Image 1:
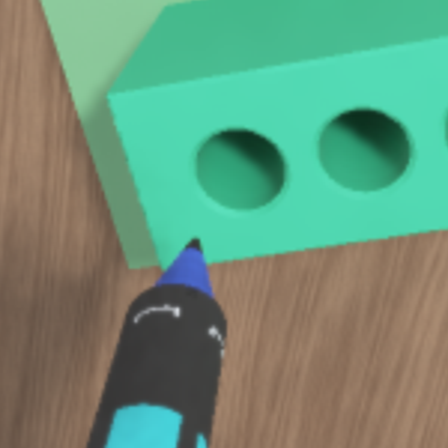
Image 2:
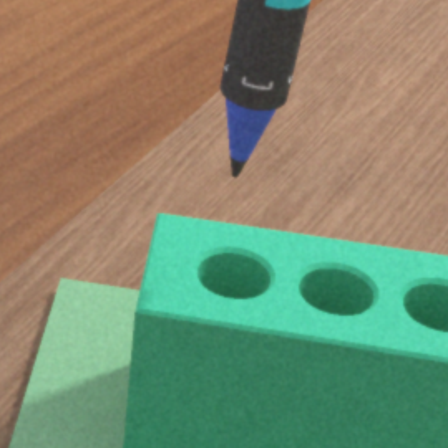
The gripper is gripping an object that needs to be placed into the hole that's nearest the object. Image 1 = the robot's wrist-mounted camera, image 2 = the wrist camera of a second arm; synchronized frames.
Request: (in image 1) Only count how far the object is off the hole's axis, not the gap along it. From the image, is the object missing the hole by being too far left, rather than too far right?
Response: Yes
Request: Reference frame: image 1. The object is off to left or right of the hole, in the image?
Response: Left
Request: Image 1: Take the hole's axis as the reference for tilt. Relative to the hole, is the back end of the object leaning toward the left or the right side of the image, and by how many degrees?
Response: Toward the right side, 4 degrees
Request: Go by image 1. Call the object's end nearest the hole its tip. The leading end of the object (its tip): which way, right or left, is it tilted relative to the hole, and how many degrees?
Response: Left, 4°
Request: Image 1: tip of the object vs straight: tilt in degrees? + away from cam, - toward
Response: +2°
